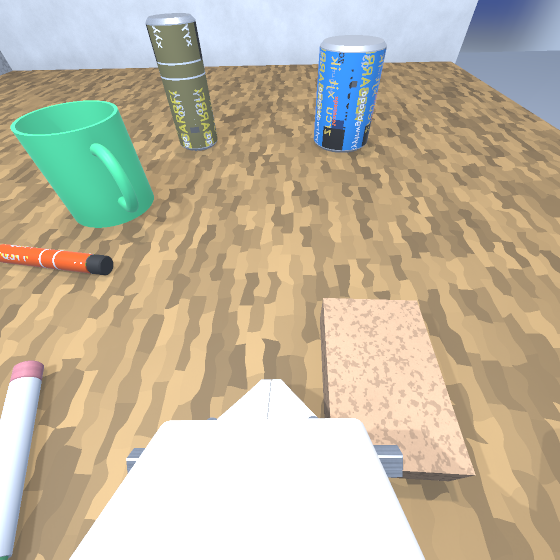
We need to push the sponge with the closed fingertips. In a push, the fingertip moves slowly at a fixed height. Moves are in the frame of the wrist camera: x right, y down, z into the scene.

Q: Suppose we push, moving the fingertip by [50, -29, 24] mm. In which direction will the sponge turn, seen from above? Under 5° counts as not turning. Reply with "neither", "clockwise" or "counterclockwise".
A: clockwise

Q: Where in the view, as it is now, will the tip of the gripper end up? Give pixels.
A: [349, 323]

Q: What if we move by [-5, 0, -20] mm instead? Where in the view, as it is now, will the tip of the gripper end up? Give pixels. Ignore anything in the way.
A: [259, 397]

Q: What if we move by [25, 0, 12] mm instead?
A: [313, 375]

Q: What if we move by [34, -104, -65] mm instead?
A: [370, 136]
